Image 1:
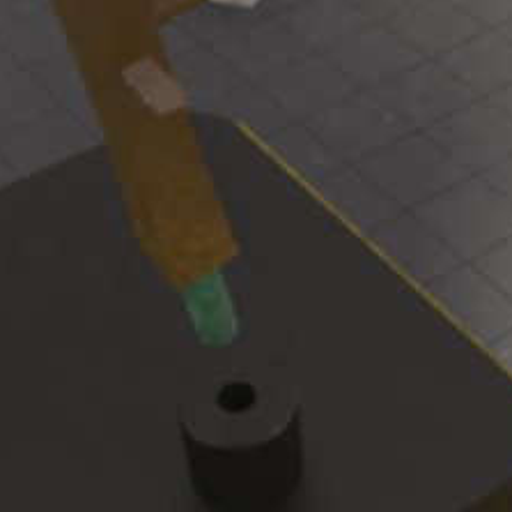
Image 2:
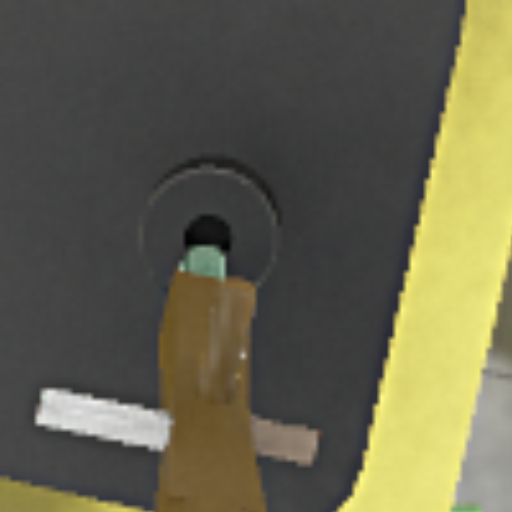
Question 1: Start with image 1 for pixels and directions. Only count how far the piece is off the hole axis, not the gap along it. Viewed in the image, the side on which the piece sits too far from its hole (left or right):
Left
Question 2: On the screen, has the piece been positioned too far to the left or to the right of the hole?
It has been positioned too far to the left.
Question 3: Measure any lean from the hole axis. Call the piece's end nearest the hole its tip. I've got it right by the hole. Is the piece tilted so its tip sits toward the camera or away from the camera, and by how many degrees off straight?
Tip away from the camera, 8°
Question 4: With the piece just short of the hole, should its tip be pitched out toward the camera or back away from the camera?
Out toward the camera
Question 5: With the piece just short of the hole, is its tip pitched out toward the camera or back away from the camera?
Back away from the camera
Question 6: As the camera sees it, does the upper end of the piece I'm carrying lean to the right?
No
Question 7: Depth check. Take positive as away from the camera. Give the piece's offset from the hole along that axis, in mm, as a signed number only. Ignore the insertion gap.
-0.7
